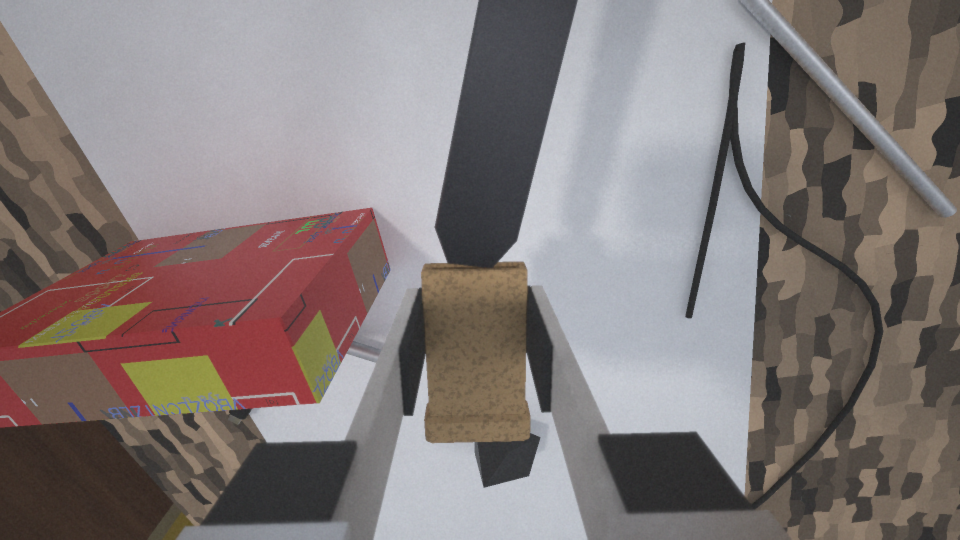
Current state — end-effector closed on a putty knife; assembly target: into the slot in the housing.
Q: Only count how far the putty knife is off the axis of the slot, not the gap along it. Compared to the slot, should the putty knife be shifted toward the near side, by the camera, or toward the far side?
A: Toward the far side, 3.9 mm.
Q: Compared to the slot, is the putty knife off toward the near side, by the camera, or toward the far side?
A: Toward the near side, 3.9 mm.
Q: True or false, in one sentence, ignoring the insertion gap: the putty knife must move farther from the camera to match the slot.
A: True, it must move farther from the camera.
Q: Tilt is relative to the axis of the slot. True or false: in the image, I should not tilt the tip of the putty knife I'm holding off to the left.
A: True
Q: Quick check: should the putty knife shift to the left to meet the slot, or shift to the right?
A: It should shift to the right.
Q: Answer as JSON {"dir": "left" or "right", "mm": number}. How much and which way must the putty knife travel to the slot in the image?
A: {"dir": "right", "mm": 1.0}
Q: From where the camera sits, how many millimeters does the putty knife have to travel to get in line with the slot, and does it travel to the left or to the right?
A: 1.0 mm, to the right
